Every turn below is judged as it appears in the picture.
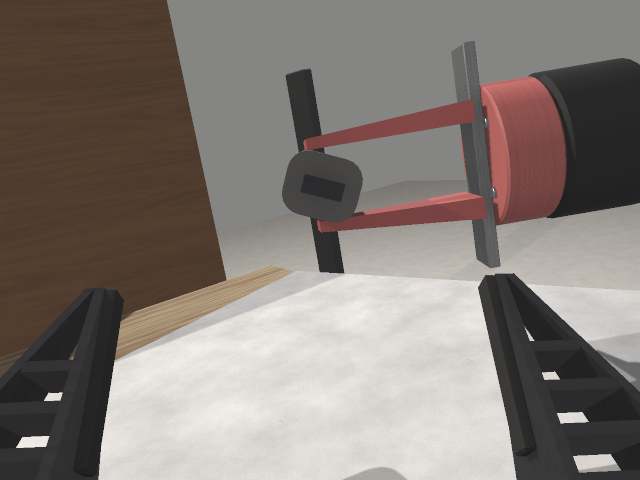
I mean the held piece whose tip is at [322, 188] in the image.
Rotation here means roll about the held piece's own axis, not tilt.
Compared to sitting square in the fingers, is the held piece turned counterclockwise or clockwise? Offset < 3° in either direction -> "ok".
clockwise
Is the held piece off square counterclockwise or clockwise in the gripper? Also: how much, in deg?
24° clockwise
